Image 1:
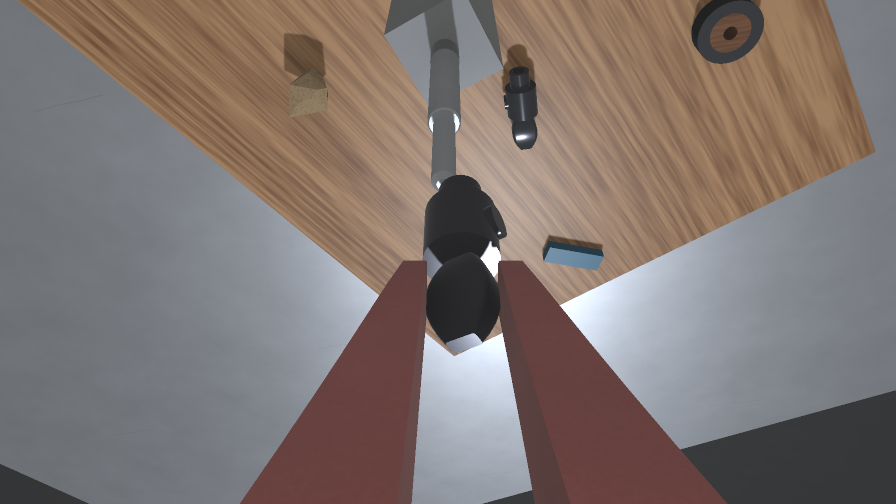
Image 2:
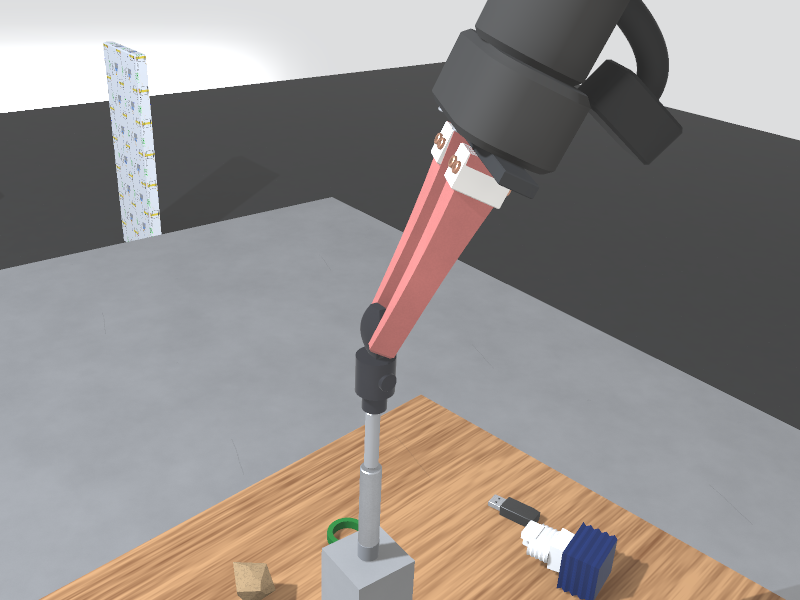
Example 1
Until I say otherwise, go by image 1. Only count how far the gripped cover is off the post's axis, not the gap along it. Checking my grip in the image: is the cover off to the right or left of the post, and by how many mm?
Right, 5.0 mm
